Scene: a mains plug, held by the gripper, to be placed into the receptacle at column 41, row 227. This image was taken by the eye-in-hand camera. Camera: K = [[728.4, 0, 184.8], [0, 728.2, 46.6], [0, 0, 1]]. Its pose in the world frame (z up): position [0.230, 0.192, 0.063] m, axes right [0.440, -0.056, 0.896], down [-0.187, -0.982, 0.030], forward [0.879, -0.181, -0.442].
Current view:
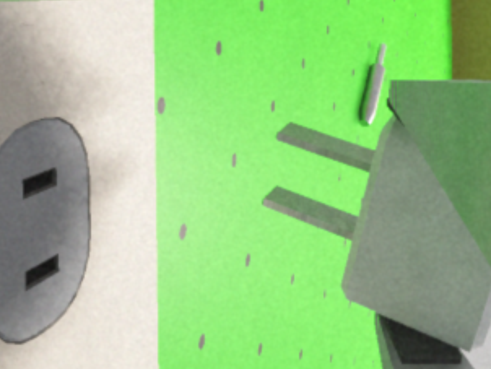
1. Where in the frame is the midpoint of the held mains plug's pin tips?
(274,162)
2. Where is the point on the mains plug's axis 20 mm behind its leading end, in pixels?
(386,203)
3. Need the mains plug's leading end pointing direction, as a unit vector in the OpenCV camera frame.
[-0.87, -0.27, 0.41]
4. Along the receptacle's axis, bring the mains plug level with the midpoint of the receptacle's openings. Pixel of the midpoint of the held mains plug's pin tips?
(173,152)
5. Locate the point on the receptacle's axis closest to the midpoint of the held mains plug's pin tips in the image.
(168,249)
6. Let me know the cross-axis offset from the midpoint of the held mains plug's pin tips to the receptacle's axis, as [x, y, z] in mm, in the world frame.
[-40.3, 2.3, 0.0]
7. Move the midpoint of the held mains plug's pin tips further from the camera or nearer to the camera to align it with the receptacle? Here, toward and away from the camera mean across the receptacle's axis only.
nearer
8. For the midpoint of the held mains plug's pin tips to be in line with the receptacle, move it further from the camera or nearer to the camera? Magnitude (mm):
nearer, 37.7 mm
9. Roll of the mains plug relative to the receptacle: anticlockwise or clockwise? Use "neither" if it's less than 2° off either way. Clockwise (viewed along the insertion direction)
anticlockwise
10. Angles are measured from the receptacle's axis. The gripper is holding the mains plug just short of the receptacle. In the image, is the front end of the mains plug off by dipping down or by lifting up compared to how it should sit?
up
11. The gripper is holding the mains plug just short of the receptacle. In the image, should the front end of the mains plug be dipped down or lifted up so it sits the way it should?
down
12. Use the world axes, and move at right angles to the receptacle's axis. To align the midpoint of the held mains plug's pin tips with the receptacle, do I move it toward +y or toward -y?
+y
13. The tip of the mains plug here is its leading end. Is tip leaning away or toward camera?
toward
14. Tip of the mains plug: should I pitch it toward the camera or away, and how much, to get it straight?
Away, 4°
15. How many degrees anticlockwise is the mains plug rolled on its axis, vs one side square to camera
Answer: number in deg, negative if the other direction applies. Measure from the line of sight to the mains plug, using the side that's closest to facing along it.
26
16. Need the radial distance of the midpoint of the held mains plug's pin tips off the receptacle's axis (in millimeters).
40.4 mm
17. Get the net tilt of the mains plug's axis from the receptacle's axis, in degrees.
14°
